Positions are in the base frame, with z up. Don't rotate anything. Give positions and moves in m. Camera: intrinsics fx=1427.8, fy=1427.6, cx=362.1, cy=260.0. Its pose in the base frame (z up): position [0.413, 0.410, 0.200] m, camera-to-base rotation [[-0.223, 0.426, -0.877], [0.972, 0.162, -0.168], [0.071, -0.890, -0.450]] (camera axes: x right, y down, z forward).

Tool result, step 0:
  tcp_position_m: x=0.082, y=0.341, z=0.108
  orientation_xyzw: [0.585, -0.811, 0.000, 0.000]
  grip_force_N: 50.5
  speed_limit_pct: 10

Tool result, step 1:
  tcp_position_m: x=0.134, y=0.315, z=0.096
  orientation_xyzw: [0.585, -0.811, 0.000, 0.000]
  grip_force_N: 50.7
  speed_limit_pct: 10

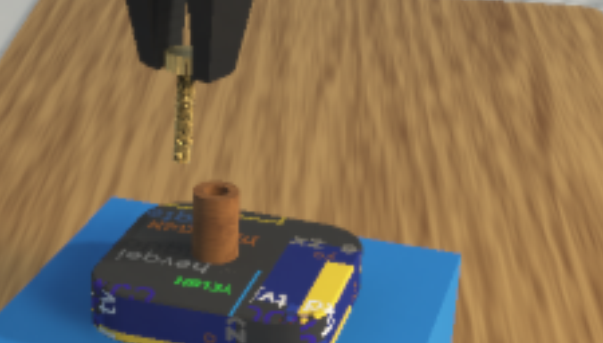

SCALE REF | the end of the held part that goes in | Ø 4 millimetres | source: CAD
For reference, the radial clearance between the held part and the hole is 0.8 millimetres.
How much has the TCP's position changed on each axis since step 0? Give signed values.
x=0.052, y=-0.026, z=-0.012
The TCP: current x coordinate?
0.134 m
